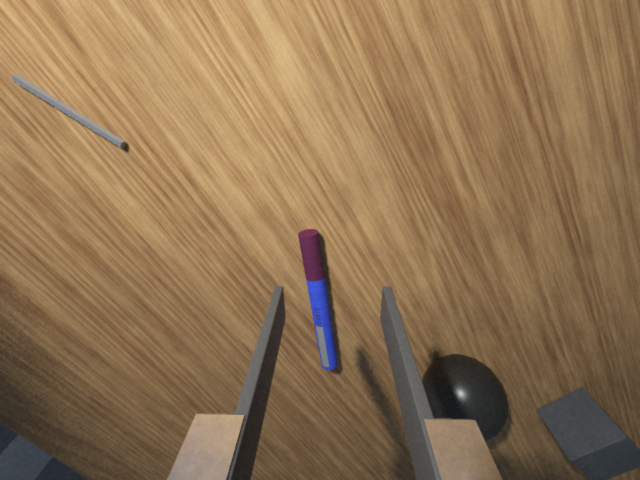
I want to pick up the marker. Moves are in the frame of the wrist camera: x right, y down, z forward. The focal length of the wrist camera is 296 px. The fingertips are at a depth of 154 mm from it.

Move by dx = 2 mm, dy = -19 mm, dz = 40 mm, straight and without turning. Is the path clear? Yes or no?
Yes
